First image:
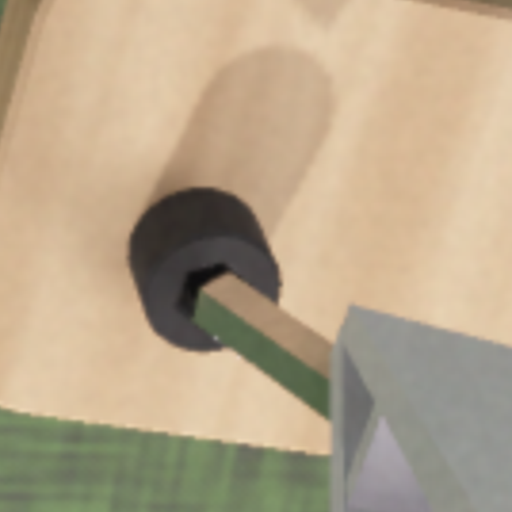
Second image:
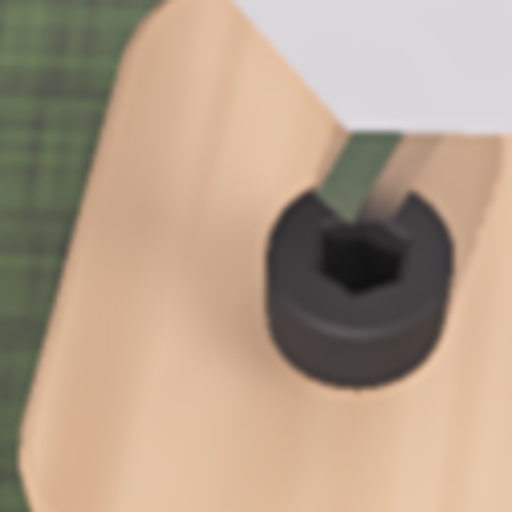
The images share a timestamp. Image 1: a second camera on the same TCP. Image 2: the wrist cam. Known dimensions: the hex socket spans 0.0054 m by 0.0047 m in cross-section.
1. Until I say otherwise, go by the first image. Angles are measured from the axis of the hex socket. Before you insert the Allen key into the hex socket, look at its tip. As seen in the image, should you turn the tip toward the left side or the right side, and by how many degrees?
The right side, 21 degrees
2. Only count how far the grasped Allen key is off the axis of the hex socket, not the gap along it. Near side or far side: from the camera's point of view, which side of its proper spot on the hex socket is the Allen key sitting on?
Near side
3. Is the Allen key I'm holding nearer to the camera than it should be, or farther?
It's nearer than it should be.
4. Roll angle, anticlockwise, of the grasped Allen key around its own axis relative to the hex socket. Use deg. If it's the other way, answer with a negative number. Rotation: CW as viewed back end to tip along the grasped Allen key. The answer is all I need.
0
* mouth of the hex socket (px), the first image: (213, 295)
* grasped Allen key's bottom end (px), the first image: (219, 303)
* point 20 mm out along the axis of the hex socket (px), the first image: (273, 449)
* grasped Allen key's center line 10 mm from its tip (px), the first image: (295, 357)
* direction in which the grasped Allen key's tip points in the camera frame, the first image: [-0.49, -0.33, 0.81]
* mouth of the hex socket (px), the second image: (361, 251)
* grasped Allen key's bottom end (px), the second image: (354, 192)
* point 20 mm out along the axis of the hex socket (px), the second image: (377, 46)
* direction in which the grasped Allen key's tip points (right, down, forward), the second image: [-0.50, 0.60, 0.63]
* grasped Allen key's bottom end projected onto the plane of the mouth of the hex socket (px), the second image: (351, 227)
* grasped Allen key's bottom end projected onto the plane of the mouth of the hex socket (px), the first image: (209, 276)
